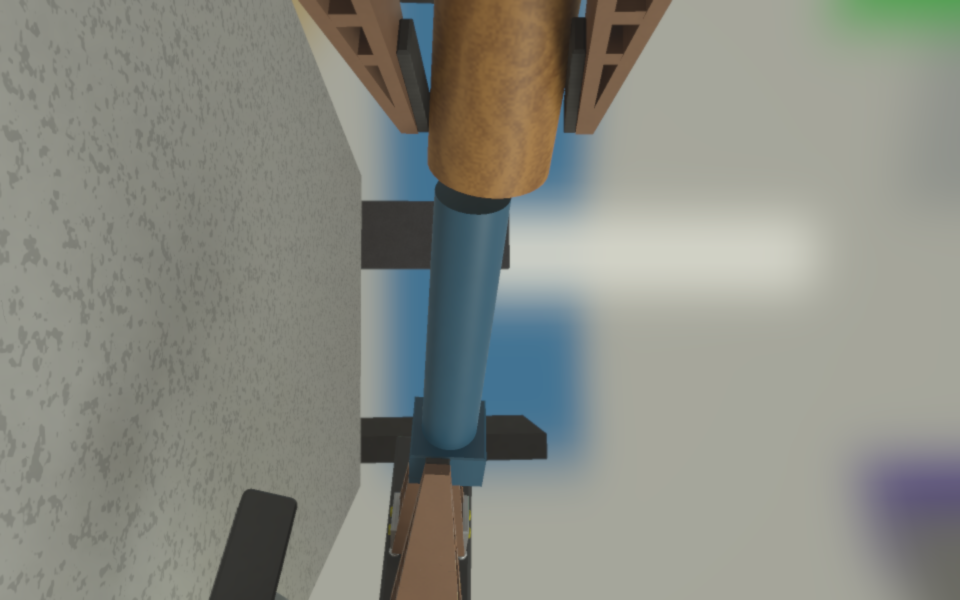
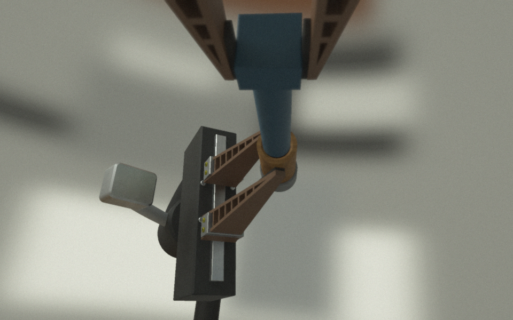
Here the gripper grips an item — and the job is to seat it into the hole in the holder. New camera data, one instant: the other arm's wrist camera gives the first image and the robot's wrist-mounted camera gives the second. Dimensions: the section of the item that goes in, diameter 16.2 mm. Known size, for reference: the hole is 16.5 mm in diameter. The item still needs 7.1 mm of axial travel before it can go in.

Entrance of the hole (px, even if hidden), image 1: (488, 163)
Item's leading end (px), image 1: (473, 191)
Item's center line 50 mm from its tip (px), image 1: (456, 353)
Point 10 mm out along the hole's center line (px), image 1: (483, 204)
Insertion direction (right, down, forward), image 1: [0.09, -0.73, -0.68]
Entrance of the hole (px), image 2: (276, 144)
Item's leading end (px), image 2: (276, 144)
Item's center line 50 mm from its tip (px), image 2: (273, 104)
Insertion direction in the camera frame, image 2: [0.08, 0.32, 0.95]
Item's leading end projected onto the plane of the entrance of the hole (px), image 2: (276, 148)
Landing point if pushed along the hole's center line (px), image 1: (476, 162)

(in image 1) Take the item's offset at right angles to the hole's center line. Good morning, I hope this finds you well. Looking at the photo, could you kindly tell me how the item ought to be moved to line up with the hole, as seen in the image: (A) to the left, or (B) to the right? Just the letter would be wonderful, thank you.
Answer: B

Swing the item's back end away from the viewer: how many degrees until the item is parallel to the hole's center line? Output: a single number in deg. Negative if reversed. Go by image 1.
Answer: 0.0
